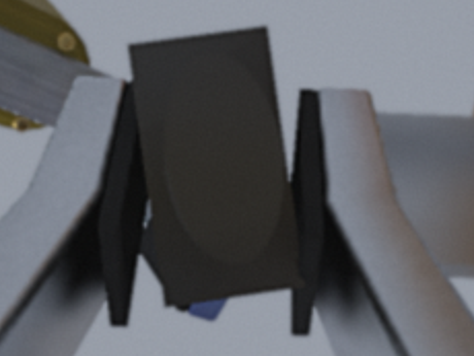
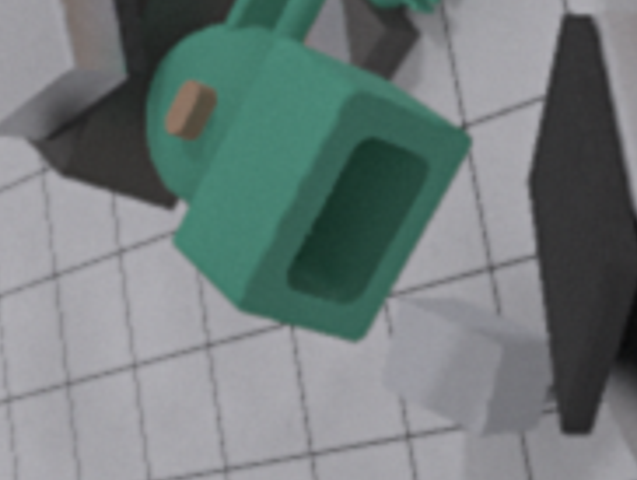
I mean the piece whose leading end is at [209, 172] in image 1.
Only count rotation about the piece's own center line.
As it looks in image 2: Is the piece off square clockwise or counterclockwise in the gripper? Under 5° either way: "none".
clockwise

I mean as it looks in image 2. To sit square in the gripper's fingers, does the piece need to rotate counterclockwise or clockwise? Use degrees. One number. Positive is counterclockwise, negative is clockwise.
11

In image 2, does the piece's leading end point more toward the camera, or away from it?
toward

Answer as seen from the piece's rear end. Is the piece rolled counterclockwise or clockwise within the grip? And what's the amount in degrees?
11° counterclockwise

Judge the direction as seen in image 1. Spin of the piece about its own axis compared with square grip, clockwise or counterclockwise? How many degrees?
11° counterclockwise
